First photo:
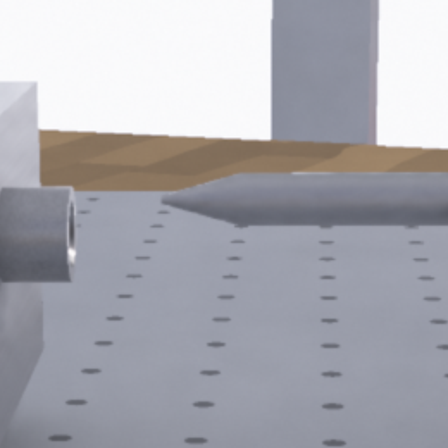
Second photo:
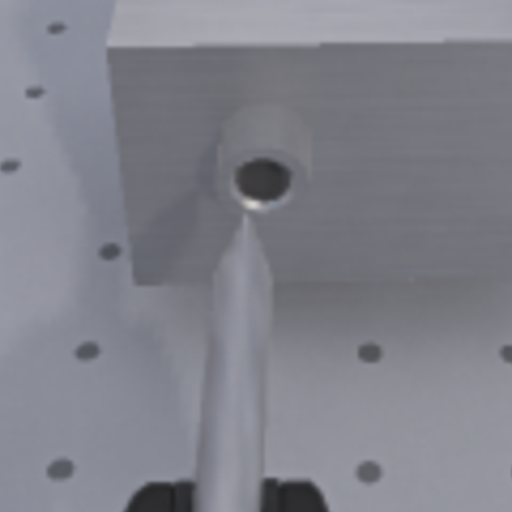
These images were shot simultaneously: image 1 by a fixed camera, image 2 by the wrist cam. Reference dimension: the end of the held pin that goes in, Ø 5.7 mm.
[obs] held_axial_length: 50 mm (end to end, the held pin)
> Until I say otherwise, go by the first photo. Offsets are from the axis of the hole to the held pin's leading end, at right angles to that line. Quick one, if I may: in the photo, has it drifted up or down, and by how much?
Up, 3.8 mm
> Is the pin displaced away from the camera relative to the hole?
No
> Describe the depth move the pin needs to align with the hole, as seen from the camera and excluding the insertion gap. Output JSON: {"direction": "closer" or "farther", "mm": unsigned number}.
{"direction": "farther", "mm": 1.7}
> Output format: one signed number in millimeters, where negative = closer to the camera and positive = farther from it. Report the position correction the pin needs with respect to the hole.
1.7
